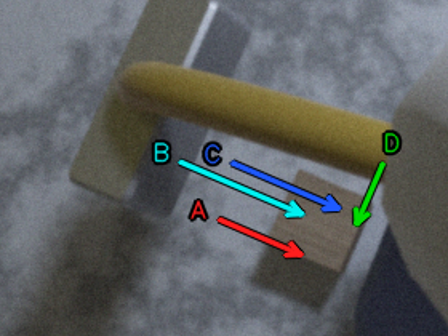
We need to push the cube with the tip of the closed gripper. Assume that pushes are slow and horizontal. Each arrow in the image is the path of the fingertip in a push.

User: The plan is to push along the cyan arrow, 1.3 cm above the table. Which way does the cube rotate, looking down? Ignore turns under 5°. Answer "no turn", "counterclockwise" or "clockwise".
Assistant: no turn
